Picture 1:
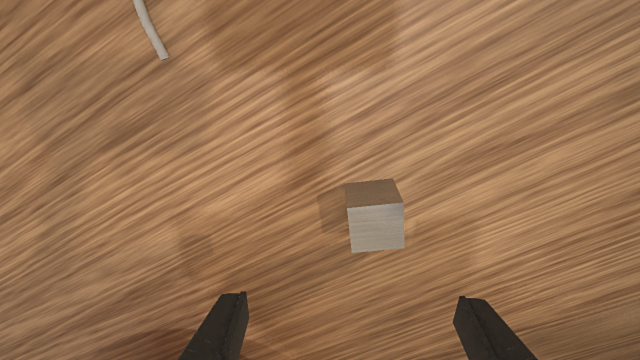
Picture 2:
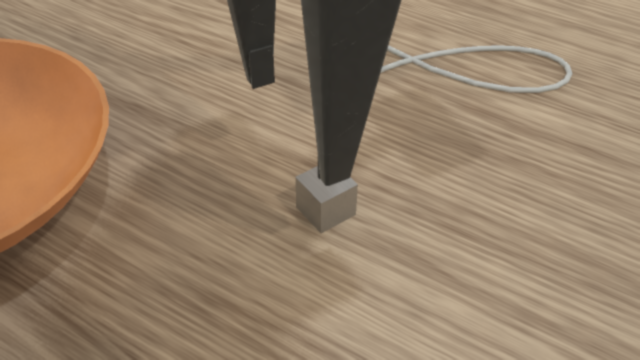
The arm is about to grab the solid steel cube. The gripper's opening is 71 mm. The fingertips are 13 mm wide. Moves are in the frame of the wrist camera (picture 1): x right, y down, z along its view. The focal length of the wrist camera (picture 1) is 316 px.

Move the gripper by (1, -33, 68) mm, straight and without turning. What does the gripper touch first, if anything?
The table

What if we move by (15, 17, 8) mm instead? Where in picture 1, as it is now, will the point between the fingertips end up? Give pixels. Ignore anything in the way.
(390, 344)

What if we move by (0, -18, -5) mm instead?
(352, 256)

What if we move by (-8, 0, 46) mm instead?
(325, 268)
